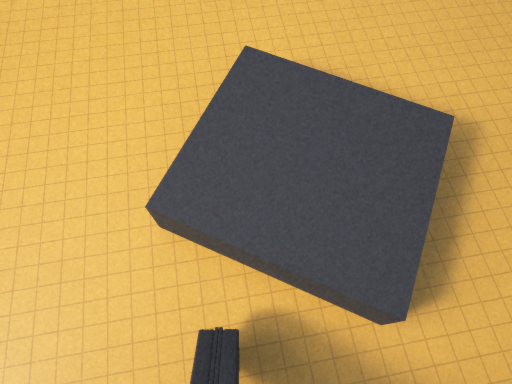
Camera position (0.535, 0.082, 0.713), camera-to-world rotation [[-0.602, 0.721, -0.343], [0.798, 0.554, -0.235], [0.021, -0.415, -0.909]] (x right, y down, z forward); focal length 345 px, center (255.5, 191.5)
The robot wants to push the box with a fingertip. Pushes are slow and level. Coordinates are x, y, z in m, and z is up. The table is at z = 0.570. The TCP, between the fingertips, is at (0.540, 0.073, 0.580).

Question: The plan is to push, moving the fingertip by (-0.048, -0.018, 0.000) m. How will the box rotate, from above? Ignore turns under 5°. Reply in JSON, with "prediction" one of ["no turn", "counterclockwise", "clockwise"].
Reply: {"prediction": "clockwise"}
